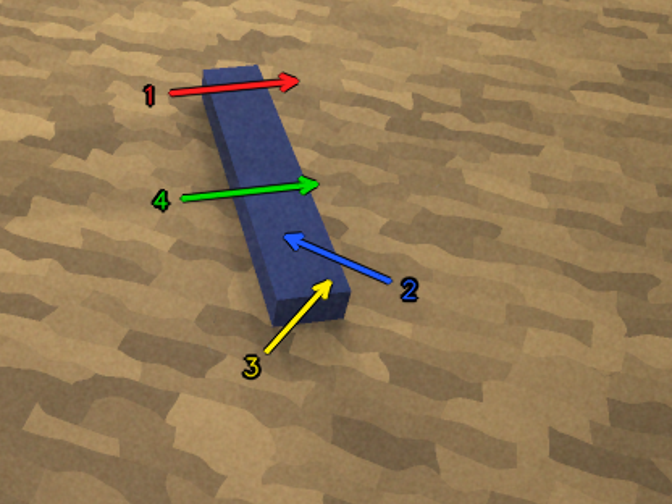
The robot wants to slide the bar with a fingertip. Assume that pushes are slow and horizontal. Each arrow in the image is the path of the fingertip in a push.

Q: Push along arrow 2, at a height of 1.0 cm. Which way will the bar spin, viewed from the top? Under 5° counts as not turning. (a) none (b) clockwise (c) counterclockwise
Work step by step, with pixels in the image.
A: The push goes from (388, 280) to (287, 236).
In the image, it goes mostly left.
The center of mass is at (264, 178).
The push's line passes below the center of mass.
Pushing left, below the center of mass, turns it clockwise.
Answer: b
